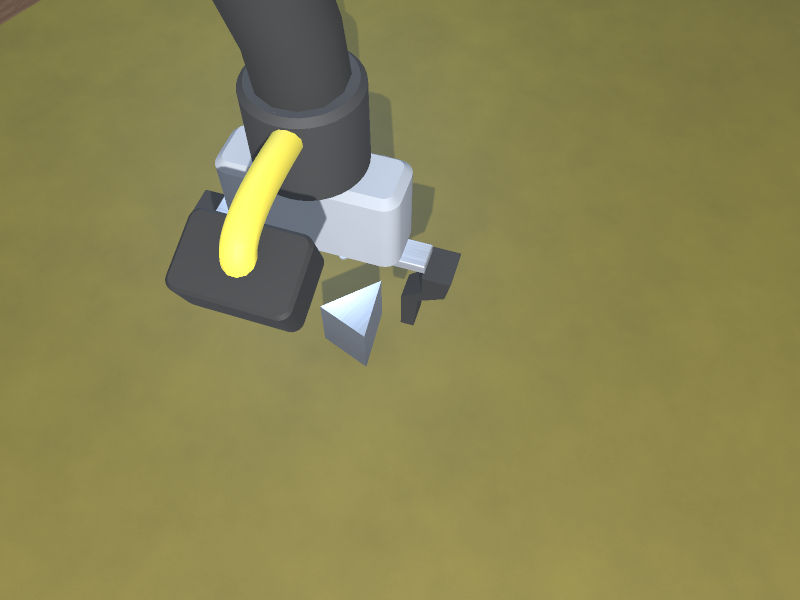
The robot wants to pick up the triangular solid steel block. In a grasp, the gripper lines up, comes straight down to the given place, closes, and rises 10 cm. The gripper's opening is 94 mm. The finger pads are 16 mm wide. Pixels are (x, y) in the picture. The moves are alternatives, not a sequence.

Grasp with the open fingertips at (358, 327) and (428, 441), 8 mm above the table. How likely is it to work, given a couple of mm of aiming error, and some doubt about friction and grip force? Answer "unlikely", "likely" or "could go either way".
unlikely

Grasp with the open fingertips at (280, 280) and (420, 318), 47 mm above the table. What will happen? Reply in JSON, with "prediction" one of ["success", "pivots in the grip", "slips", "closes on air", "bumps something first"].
{"prediction": "closes on air"}

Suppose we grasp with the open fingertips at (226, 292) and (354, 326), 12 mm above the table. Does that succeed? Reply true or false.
false

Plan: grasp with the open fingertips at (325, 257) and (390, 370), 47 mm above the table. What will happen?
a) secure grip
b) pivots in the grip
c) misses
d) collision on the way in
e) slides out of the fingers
c
